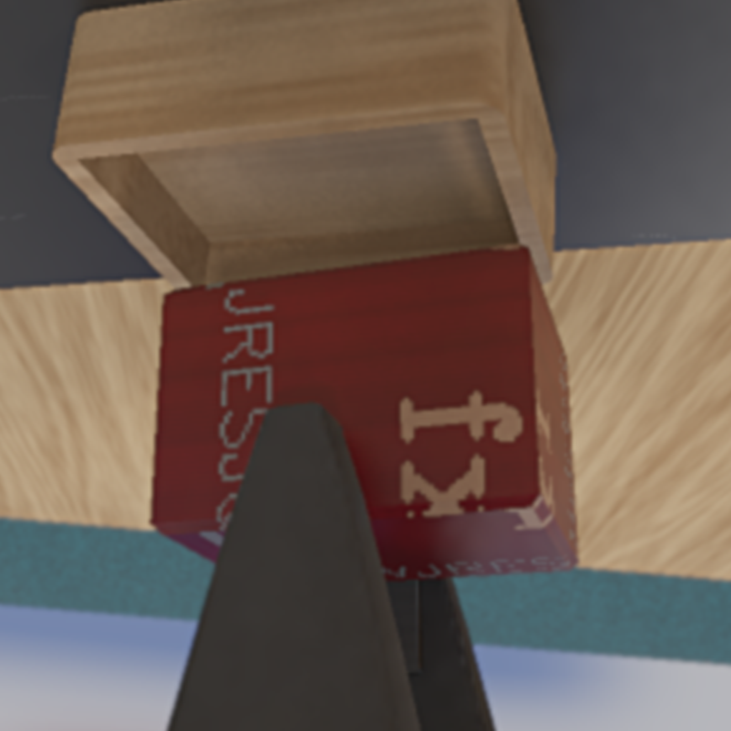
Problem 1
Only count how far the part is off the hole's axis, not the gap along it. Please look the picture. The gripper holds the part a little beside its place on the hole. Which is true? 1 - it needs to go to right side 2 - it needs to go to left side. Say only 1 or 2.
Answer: 2
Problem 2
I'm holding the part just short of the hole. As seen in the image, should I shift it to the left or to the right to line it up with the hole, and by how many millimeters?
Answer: To the left, 6.8 mm
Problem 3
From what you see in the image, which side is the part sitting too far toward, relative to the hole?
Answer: The right
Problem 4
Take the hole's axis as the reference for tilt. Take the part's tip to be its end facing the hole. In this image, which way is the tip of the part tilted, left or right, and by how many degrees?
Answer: Left, 4 degrees
